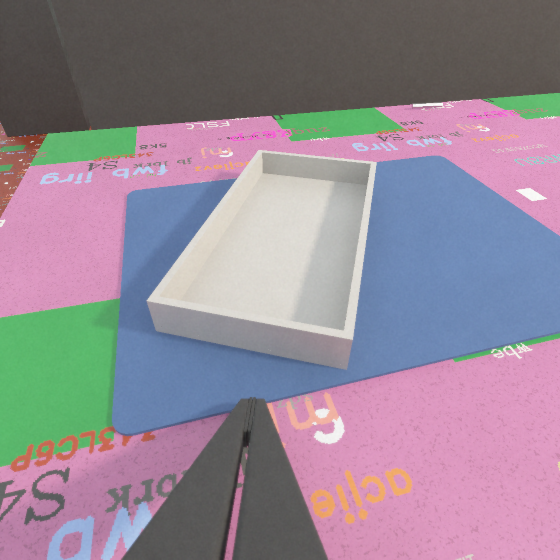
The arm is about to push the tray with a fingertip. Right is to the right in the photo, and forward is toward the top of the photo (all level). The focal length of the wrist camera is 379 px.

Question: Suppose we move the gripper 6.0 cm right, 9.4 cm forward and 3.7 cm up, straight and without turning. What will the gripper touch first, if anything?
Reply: The tray
